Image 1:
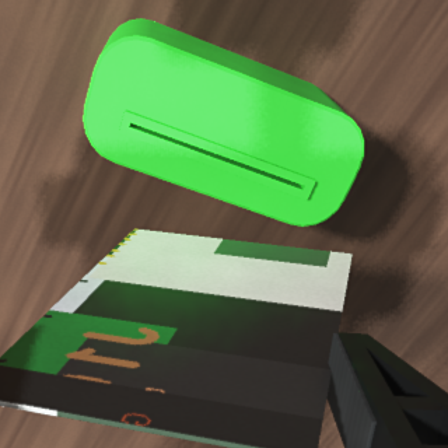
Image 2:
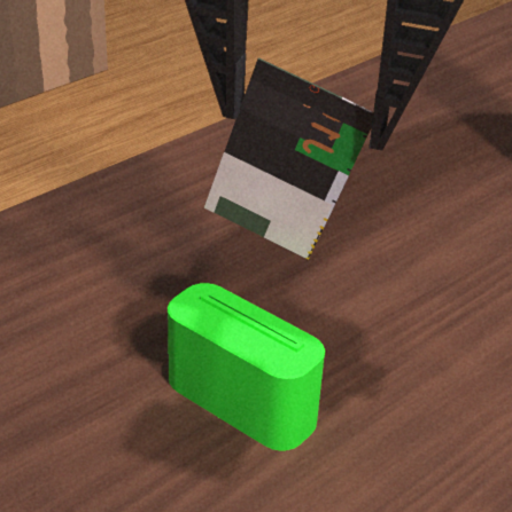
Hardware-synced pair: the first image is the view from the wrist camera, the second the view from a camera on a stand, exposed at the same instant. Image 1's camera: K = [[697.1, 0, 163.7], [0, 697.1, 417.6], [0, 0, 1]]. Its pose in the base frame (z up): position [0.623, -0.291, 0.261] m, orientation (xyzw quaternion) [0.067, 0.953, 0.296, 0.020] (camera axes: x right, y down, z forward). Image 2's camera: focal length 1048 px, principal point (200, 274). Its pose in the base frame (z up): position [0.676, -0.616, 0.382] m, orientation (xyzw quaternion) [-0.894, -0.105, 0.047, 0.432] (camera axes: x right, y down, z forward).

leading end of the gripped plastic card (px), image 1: (239, 242)
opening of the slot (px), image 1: (219, 157)
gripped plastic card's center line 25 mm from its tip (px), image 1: (217, 278)
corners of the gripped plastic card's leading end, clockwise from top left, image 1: (140, 229), (346, 253), (345, 256), (140, 232)
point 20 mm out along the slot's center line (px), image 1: (224, 176)
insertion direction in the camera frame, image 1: [0.00, -0.57, 0.82]
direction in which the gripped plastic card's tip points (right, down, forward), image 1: [0.28, -0.52, 0.81]
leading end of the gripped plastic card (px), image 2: (256, 233)
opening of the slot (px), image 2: (251, 318)
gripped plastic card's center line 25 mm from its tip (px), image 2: (272, 194)
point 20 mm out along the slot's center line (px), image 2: (252, 286)
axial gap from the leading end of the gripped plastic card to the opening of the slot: 0.0444 m
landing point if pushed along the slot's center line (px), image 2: (252, 306)
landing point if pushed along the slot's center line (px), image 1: (226, 188)
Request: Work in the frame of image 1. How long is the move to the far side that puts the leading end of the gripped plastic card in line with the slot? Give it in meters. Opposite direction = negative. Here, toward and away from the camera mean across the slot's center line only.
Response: -0.0094
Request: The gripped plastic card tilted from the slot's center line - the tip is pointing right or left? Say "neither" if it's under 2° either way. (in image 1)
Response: right
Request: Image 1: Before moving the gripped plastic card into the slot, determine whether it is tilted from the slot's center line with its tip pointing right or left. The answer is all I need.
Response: right
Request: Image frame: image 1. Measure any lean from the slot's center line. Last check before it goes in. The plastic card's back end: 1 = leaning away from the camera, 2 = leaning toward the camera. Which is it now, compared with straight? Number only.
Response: 2
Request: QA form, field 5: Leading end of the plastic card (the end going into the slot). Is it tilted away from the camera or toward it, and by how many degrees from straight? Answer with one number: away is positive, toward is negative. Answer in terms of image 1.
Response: 6.8°
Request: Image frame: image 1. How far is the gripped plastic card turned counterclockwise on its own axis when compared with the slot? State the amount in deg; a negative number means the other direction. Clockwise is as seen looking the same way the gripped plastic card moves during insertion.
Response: 17.9
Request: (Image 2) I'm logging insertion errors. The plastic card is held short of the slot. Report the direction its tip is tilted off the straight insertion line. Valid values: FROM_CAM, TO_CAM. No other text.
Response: FROM_CAM
